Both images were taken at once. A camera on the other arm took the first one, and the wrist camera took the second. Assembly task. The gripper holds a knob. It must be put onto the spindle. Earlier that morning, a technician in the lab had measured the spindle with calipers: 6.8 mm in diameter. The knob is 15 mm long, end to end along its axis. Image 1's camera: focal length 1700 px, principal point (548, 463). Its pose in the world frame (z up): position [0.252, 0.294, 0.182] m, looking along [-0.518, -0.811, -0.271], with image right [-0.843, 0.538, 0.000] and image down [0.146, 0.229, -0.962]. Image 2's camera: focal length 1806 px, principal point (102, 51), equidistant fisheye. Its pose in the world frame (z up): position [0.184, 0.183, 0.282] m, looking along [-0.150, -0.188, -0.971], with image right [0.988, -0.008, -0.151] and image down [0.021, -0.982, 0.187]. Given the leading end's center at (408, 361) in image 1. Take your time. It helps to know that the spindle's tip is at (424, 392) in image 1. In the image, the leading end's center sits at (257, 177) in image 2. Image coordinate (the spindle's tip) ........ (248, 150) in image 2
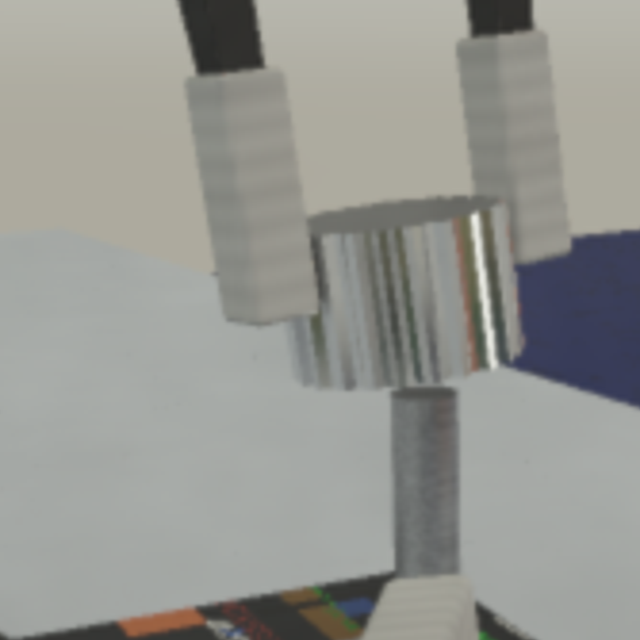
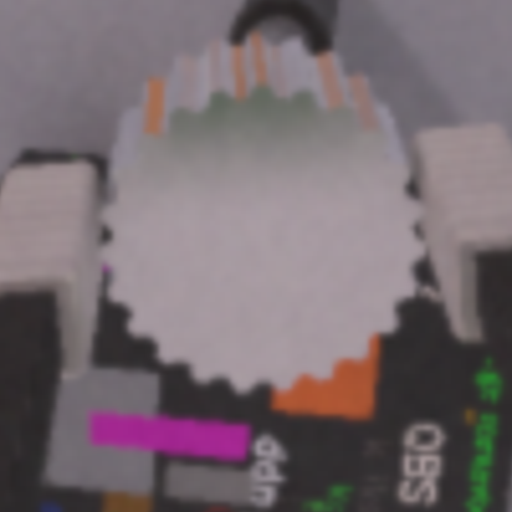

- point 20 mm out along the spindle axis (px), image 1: (420, 190)
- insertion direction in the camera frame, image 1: [0.00, 0.96, 0.27]
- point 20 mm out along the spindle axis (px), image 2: (227, 220)
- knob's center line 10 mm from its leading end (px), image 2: (261, 220)
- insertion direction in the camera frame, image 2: [0.15, -0.19, 0.97]
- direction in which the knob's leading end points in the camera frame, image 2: [0.05, -0.25, 0.97]
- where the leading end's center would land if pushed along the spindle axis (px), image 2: (259, 167)
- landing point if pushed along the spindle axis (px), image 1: (409, 390)

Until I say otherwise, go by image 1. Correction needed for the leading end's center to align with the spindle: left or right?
right

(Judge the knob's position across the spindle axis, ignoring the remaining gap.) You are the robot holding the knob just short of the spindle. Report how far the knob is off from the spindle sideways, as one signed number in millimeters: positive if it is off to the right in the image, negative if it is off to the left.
-1.4 mm

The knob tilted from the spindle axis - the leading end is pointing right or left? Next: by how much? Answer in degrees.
right, 6.5°

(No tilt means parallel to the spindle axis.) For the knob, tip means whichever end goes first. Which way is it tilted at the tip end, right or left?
right

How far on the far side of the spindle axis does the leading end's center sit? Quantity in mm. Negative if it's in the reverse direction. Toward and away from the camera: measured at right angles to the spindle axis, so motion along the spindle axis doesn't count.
0.8
